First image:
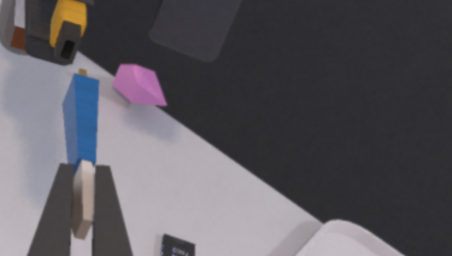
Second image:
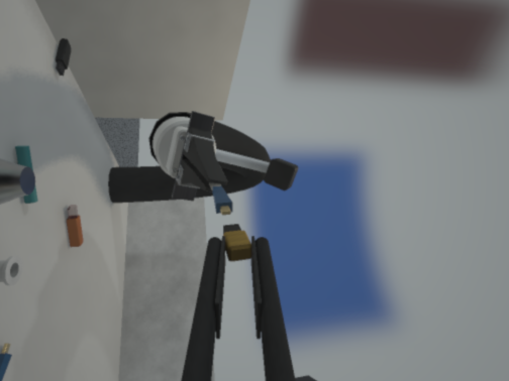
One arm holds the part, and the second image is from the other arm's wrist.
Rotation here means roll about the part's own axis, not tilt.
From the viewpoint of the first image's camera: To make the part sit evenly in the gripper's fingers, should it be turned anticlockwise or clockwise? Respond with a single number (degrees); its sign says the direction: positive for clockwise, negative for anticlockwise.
-17
